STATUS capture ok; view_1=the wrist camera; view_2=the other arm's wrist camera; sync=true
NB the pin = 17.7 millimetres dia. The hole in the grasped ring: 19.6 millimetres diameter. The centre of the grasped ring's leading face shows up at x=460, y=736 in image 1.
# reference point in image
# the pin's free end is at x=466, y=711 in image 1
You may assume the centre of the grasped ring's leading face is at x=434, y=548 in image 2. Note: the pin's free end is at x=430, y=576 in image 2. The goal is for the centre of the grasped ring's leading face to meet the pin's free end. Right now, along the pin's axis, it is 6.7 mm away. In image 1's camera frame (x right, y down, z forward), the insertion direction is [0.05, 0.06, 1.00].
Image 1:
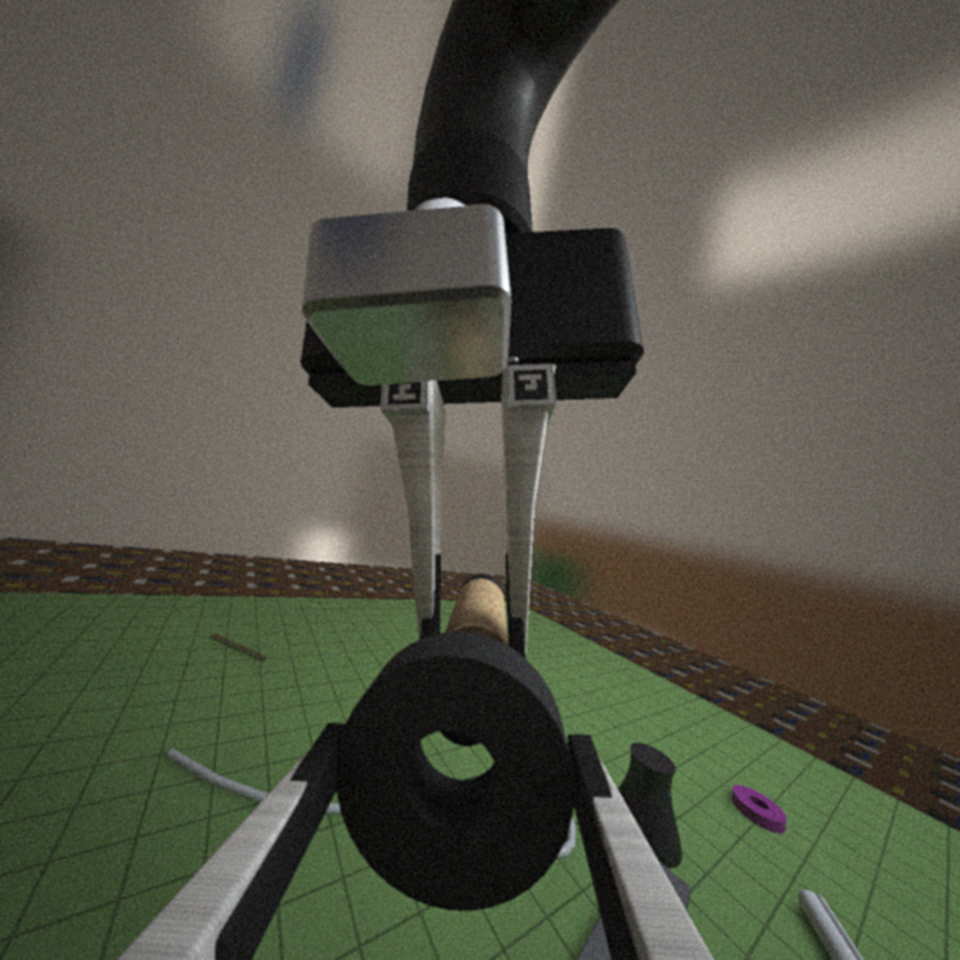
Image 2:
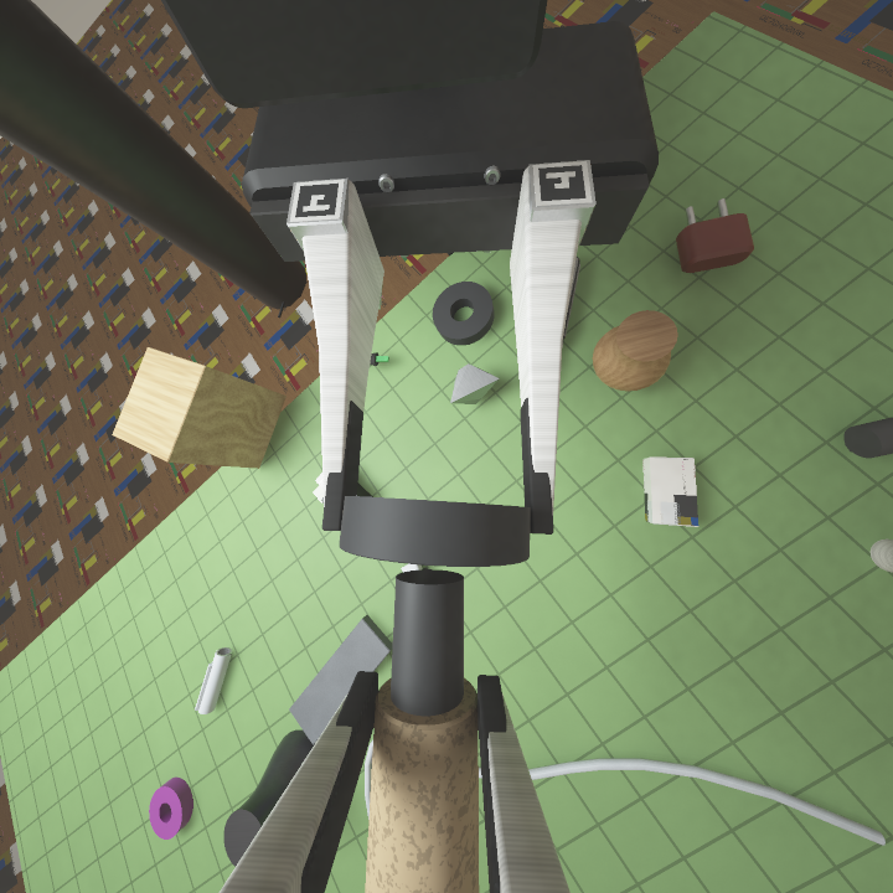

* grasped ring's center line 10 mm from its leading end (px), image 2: x=437, y=510
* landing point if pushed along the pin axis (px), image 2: x=434, y=574

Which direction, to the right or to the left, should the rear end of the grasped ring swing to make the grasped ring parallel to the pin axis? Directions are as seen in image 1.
right

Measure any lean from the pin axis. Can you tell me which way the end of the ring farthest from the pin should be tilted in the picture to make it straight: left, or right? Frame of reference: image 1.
Right
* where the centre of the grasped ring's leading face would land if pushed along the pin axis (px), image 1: x=462, y=718

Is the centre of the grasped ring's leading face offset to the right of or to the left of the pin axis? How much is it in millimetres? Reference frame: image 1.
left, 0.7 mm
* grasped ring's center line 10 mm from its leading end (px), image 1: x=453, y=770
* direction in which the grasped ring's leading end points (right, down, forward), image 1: [0.09, 0.06, 0.99]
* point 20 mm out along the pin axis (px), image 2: x=431, y=498
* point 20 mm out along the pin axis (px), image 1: x=457, y=775

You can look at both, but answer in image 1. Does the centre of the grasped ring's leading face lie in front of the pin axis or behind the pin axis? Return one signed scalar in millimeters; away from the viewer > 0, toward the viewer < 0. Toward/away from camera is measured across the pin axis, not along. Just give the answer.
1.9

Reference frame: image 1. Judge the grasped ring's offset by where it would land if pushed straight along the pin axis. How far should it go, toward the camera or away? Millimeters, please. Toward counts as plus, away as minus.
+1.9 mm

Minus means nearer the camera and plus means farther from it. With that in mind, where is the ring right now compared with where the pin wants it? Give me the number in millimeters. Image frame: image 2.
+1.7 mm

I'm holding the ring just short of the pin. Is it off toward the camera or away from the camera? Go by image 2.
It's off away from the camera.
